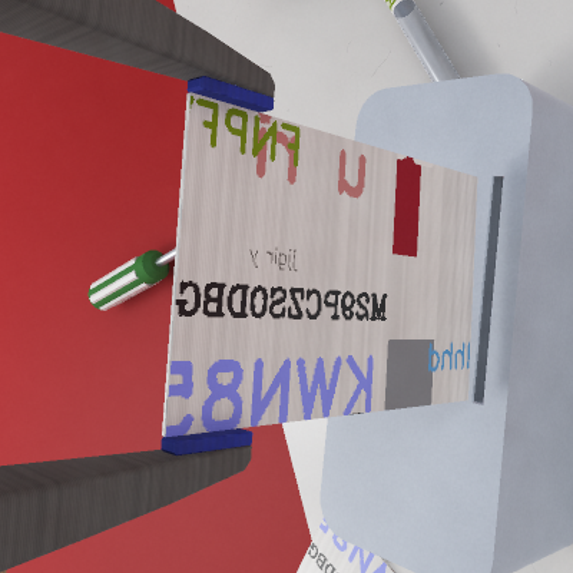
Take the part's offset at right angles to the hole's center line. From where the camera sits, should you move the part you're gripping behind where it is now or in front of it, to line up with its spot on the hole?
In front
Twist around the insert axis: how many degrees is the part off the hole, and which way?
3°, counterclockwise
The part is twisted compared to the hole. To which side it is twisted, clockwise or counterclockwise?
Counterclockwise
